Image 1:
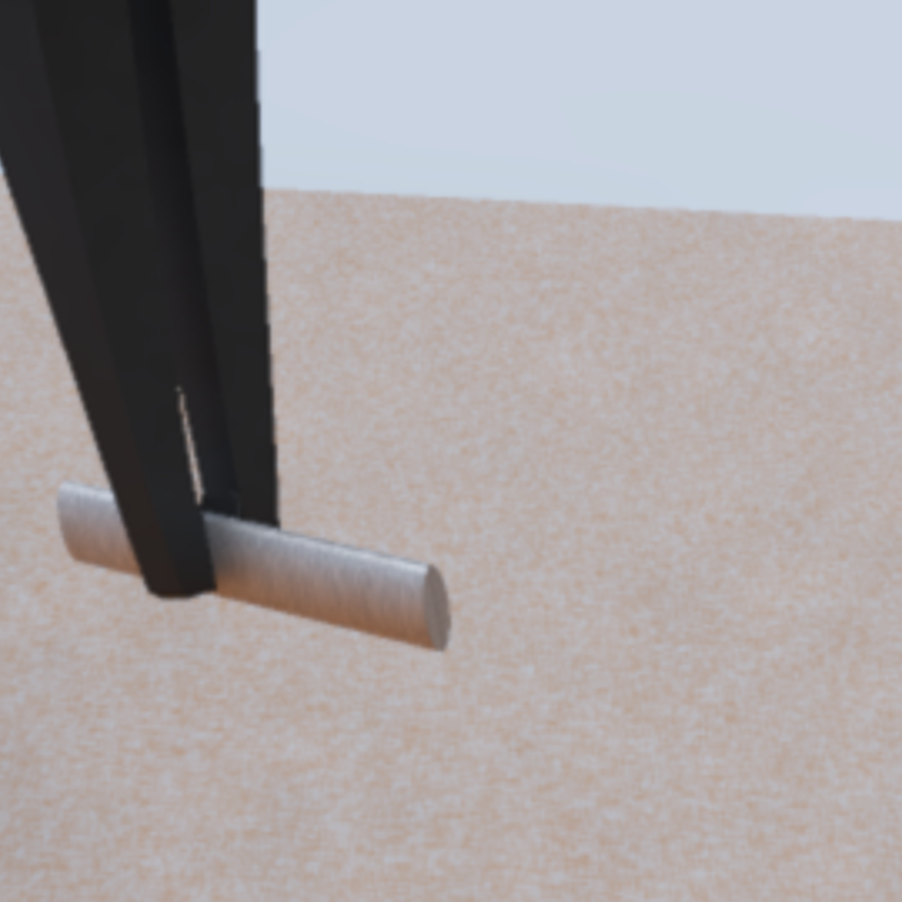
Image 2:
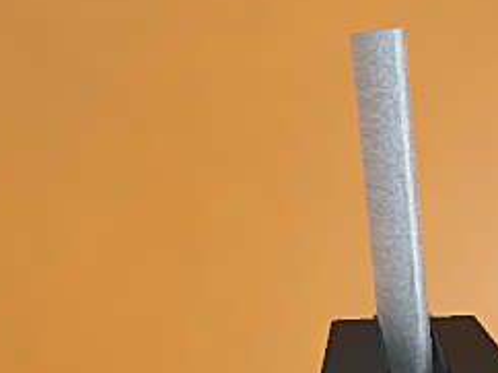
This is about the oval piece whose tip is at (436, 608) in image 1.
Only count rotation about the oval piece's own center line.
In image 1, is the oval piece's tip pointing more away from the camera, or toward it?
toward
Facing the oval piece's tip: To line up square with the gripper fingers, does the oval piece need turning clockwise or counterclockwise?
clockwise
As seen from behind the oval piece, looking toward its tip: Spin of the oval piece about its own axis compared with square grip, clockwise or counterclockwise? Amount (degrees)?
12 degrees clockwise
